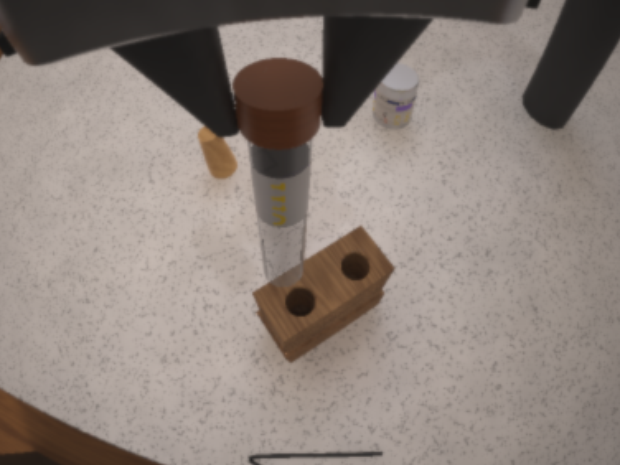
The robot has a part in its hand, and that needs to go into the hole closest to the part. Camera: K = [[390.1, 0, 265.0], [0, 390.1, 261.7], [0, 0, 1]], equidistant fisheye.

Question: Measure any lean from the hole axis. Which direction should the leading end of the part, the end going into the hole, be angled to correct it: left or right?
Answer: right
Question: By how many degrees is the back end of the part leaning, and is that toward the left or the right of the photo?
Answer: 2°, toward the right.
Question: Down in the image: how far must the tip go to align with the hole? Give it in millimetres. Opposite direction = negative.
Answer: -8.4
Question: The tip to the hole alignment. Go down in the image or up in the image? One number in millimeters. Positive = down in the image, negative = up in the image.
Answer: -8.4
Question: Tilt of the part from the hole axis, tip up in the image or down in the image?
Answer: Down
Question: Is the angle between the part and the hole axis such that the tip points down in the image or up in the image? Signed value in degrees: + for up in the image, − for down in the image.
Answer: -5
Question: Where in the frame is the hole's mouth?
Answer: (300, 301)
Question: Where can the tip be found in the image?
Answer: (283, 269)
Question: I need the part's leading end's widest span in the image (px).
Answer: 36 px
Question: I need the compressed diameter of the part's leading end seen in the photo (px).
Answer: 32 px
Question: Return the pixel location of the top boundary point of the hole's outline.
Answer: (299, 287)
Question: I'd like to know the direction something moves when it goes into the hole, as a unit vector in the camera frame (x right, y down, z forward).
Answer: [0.09, 0.36, 0.93]
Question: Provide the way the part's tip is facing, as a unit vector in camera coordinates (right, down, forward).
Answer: [0.05, 0.45, 0.89]
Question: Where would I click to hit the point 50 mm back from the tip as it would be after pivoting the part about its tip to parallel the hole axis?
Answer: (276, 222)
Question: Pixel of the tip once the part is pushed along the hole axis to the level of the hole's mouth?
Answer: (289, 313)
